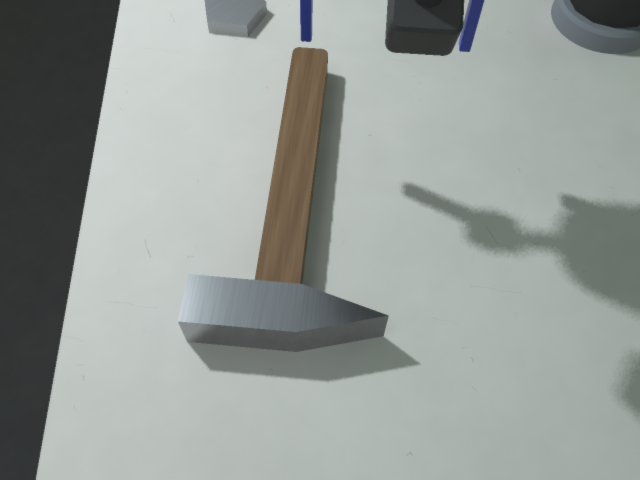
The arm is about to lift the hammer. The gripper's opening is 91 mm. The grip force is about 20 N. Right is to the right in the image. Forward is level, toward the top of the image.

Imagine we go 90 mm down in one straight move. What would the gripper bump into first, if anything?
The hammer
